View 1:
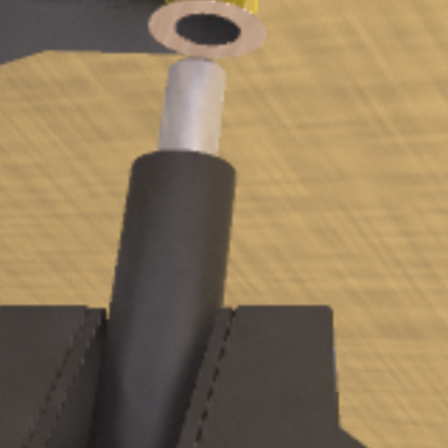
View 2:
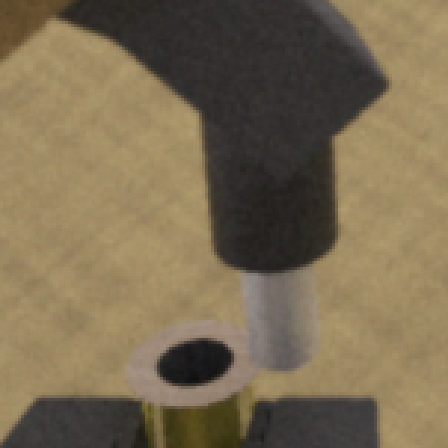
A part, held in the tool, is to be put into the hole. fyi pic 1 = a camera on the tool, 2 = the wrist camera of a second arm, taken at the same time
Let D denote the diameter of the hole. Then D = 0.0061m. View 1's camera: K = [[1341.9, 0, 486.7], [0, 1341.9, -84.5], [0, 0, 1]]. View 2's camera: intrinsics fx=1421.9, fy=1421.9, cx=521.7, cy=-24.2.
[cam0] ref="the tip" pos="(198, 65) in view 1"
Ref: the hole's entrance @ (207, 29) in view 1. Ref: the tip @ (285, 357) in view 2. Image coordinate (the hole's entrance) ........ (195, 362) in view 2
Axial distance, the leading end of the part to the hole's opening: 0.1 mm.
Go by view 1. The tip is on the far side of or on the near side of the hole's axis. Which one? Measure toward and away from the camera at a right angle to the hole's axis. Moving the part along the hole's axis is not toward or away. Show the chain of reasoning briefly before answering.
View 1: tip at (198, 65), hole at (207, 29)
View 2: tip at (285, 357), hole at (195, 362)
Let g be the gap along the axis, d the offset away from view 1's camera, and s the offset to the right in view 1
s ≈ -0.4 mm
In view 1 it looks 3.6 mm out along the axis: 0.87 g + 0.49 d = 3.6
In view 2 it looks 6.8 mm across the axis (right is positive): 0.99 d + 0.15 s = 6.8
Solving: g = 0.2 mm, d = 6.9 mm
Answer: Far side
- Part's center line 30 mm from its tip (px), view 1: (156, 383)
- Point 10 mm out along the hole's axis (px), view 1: (195, 128)
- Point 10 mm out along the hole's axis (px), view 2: (184, 253)
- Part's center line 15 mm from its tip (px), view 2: (272, 191)
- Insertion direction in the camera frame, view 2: [0.00, 0.93, 0.38]
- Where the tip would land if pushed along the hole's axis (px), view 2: (285, 359)
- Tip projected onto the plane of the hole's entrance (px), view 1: (198, 64)
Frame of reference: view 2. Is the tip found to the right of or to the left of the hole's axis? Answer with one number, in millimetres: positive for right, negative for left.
6.9
